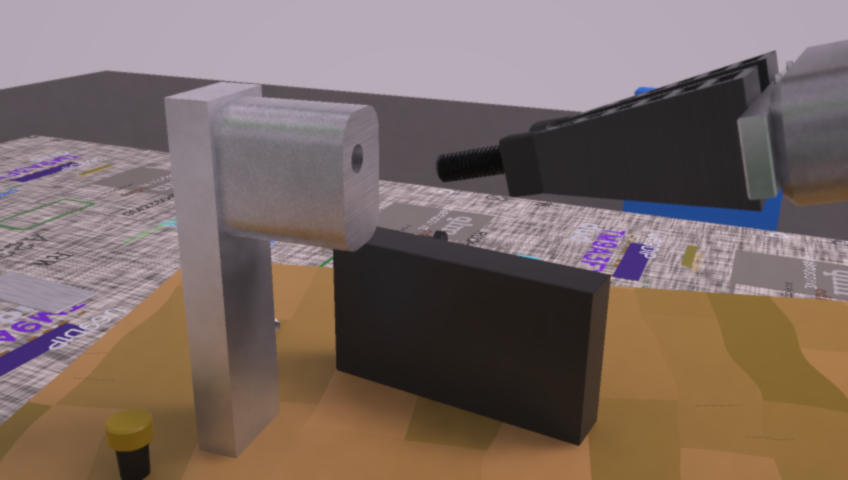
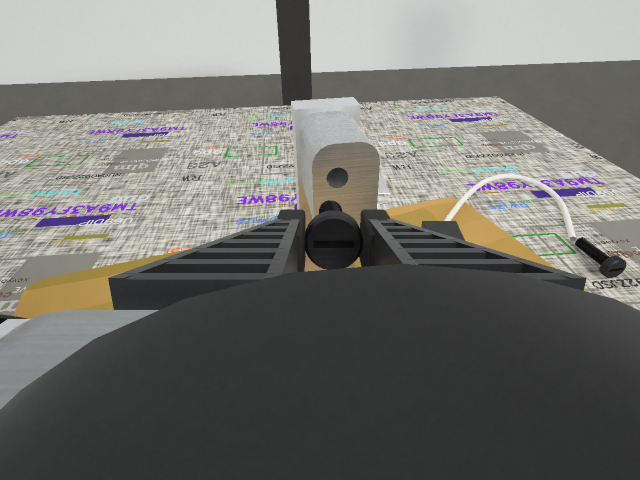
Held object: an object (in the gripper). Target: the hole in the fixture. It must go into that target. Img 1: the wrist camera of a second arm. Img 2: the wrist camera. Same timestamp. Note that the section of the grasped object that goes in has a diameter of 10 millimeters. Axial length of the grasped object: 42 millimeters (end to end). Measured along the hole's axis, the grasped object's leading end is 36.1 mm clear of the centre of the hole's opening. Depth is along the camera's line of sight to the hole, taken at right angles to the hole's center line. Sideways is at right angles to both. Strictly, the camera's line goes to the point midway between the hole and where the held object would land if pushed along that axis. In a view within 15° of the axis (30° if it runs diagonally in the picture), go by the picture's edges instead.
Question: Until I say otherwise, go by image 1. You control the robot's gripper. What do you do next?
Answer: Tilt the object's tail end 13° down in the image and 13° away from the camera, pivoting on its tip. Move the object 0.5 mm up in the image and 10.4 mm away from the camera. Then push it straight in.
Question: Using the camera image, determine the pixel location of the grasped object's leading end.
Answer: (442, 168)
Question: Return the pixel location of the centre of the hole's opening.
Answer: (357, 158)
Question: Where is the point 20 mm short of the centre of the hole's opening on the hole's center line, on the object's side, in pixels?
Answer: (408, 163)
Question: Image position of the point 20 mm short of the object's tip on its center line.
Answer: (495, 160)
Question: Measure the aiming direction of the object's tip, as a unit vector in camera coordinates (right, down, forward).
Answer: [-0.86, 0.09, 0.51]
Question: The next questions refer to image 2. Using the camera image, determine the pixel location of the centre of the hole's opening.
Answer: (337, 178)
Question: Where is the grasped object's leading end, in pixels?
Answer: (330, 211)
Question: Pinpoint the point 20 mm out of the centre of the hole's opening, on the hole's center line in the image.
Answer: (346, 196)
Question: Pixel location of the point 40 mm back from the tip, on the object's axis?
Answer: (333, 241)
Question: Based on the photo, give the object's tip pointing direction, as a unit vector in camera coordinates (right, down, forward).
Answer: [0.00, -0.32, 0.95]
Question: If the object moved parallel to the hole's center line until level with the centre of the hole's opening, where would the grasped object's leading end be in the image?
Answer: (317, 175)
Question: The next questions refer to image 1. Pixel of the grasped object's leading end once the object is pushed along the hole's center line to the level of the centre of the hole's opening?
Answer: (345, 159)
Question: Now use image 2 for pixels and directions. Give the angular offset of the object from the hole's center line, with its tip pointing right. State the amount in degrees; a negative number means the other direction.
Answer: 3
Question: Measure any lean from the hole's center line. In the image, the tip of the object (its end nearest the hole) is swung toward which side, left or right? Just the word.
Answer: right
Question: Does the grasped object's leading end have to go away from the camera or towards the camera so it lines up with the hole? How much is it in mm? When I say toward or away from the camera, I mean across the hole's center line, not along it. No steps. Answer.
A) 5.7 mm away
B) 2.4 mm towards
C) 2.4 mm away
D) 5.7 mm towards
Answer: A
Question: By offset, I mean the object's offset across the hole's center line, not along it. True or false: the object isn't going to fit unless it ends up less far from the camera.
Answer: False
